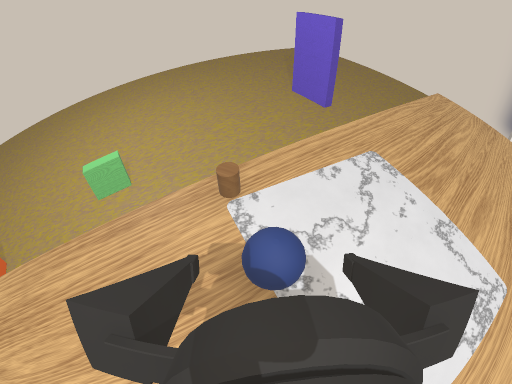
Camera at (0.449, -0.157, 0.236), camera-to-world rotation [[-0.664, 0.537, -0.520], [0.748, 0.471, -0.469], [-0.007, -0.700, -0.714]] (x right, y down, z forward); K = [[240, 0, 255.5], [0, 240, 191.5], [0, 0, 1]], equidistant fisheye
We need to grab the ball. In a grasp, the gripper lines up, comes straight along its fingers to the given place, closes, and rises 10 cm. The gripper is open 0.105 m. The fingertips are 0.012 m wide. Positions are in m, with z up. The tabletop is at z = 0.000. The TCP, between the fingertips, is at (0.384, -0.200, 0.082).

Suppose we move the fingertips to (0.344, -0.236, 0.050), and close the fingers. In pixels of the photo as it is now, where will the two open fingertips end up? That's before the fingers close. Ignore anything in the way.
(213, 229) and (322, 229)

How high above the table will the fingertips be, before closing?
0.050 m

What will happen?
It slips out of the fingers as they lift.
